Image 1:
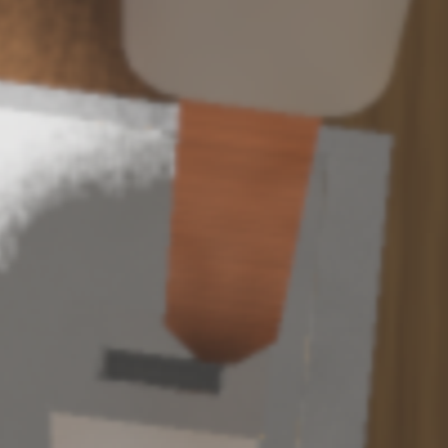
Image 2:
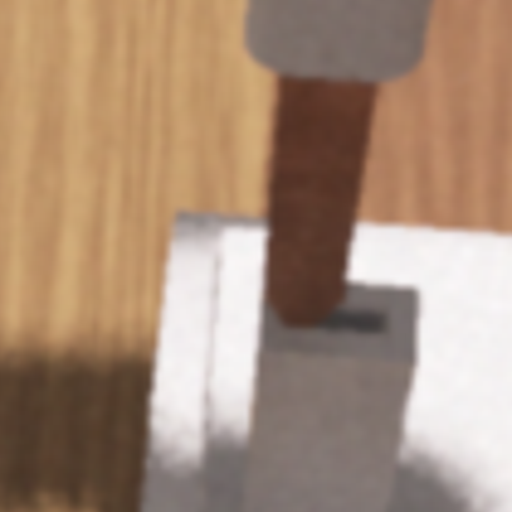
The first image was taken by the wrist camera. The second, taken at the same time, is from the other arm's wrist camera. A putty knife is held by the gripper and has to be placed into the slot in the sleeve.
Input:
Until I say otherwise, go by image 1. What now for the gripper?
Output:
Move the putty knife 5.3 mm left and 1.6 mm closer to the camera. Then push it straight in.
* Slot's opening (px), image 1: [162, 368]
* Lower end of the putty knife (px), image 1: [217, 358]
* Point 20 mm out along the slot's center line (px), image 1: [169, 274]
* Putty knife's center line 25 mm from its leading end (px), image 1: [233, 237]
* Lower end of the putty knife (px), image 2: [298, 324]
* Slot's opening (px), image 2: [339, 317]
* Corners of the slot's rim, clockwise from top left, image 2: [294, 303], [385, 311], [384, 332], [293, 324]
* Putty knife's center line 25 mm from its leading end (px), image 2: [312, 208]
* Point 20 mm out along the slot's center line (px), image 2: [352, 226]
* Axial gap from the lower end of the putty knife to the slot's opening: 0.2 mm
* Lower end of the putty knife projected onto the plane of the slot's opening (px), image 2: [298, 325]
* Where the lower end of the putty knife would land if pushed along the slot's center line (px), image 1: [217, 359]
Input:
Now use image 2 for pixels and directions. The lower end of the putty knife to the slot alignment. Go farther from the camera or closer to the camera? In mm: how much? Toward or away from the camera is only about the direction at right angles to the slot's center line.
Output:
2.1 mm farther
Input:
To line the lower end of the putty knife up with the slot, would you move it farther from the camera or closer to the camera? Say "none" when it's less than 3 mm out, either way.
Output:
none
